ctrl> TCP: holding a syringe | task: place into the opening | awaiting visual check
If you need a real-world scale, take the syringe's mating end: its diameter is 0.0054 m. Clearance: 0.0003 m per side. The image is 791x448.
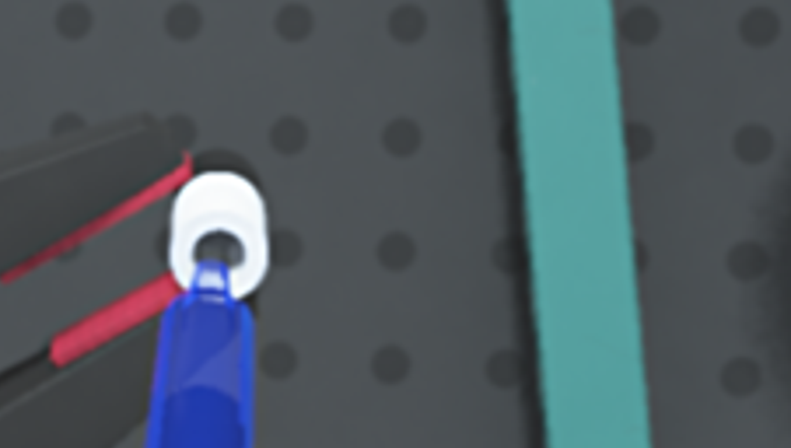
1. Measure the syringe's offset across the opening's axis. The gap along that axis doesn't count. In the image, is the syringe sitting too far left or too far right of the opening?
Left

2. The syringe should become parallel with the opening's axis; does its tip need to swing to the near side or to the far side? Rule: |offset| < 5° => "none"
none

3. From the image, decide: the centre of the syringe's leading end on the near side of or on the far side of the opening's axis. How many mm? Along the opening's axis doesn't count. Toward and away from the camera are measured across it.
Far side, 2 mm

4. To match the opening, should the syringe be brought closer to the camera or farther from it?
Closer
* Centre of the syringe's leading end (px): (210, 279)
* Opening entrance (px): (219, 255)
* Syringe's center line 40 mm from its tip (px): (200, 434)
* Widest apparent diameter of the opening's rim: 57 px
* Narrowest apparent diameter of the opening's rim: 54 px
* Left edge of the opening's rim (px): (190, 255)
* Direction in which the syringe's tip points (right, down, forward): [0.04, -0.45, 0.89]
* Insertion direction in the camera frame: [0.02, -0.45, 0.89]
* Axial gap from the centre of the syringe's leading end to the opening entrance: 2 mm
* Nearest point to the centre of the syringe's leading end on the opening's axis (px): (219, 261)
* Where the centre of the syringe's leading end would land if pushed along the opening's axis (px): (210, 273)
